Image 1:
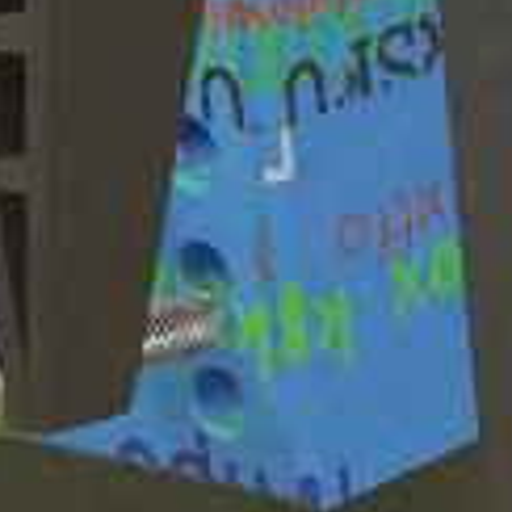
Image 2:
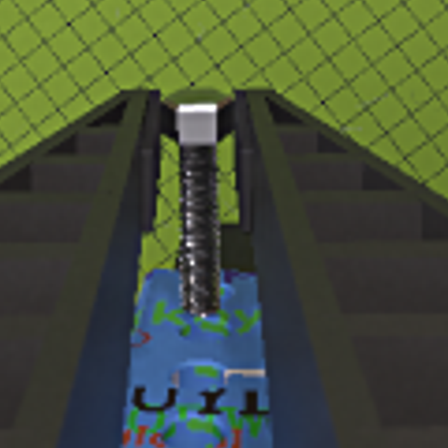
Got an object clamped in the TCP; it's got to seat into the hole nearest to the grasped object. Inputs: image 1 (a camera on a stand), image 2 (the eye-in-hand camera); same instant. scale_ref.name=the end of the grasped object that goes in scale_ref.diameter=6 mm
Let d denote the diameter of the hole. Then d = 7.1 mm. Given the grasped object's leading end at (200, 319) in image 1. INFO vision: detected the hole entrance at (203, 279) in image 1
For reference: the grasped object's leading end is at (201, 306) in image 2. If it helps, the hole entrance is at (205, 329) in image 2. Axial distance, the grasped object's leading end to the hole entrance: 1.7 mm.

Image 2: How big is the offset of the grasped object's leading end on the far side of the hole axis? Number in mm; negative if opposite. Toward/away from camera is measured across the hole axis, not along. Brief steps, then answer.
Image 2: leading end at (201, 306), hole at (205, 329)
Image 1: leading end at (200, 319), hole at (203, 279)
Let g be the gap along the axis, d the offset away from image 2's camera, and s the offset to the right in image 2
s ≈ -0.5 mm
In image 2 it looks 3.0 mm out along the axis: 0.91 g + 0.42 d = 3.0
In image 1 it looks 3.5 mm across the axis (down is positive): 0.93 d - 0.36 s = 3.5
Solving: g = 1.6 mm, d = 3.6 mm
Answer: 3.6
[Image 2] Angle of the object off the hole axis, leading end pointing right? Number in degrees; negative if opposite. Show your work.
Leading end at (201, 306)
30 mm back along its center line: (197, 112)
If it were straight, that would be at (203, 106)
The difference has a component of 5.7 px left
At about 6.78 px/mm, that's 5.7 / 6.78 = 0.8 mm
Its back end leans asin(0.8 / 30) = 2° that way, so its leading end points right
Answer: 2
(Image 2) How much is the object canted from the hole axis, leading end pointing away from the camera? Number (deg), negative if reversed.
6
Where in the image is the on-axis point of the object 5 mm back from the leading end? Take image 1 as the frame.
(165, 329)
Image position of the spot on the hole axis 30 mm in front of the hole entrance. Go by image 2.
(206, 123)
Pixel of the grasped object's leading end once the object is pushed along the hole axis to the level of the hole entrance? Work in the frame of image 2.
(201, 318)
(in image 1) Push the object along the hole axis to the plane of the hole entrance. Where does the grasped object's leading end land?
(212, 314)
